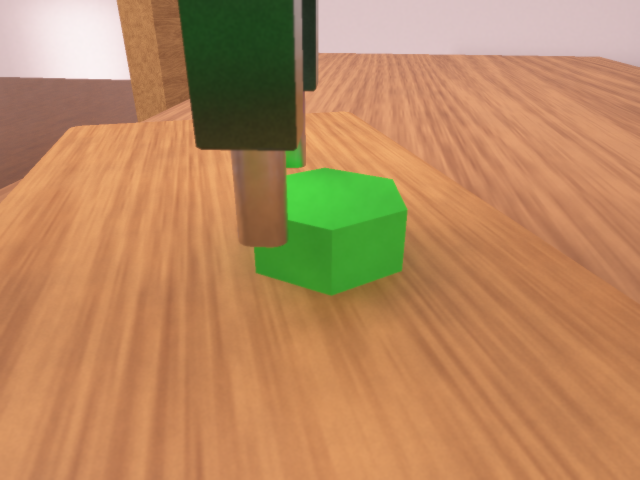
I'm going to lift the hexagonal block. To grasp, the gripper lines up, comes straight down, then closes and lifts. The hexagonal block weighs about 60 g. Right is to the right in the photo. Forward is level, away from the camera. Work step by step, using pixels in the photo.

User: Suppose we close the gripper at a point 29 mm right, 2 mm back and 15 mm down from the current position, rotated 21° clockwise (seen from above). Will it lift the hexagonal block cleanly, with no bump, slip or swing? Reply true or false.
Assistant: Open fingertips: (323, 273) and (380, 204)
Their height above the table: 11 mm
Way in: clear.
The fingers overlap it by 14 mm from their tips.
Width at the pads: 55 mm
Once gripped, the pads press on it head-on.
Weight: about 60 g
Center of mass: (327, 223), 13 mm horizontally from the middle of where it's gripped
The pads can hold that.
Answer: true
